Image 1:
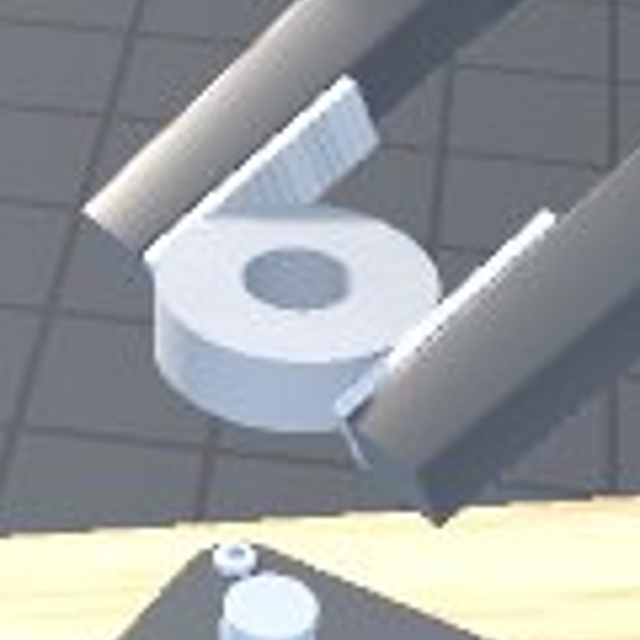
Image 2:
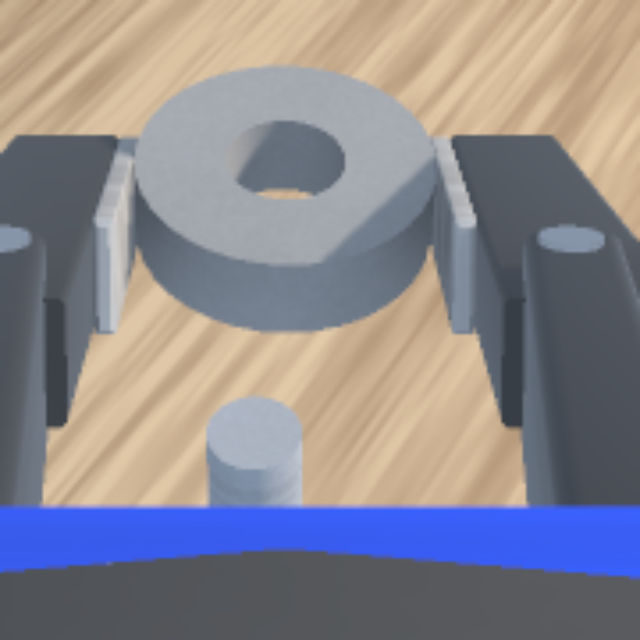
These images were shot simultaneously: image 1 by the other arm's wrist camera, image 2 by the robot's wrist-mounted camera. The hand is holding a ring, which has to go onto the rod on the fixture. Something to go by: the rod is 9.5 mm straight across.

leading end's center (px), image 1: [292, 349]
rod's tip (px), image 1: [270, 606]
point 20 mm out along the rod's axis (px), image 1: [283, 452]
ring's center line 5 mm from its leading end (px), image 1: [295, 306]
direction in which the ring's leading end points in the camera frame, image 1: [-0.02, 0.81, 0.59]
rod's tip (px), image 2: [254, 432]
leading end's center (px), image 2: [283, 228]
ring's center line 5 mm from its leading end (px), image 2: [284, 186]
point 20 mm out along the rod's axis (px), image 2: [252, 283]
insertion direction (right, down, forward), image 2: [0.00, 0.82, 0.57]
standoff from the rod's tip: 29.3 mm
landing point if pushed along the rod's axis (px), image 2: [283, 453]
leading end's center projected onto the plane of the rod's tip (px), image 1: [273, 579]
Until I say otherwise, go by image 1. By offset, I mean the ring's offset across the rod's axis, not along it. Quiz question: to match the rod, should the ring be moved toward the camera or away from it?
Toward it
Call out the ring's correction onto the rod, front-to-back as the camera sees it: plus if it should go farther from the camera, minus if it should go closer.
-3.9 mm
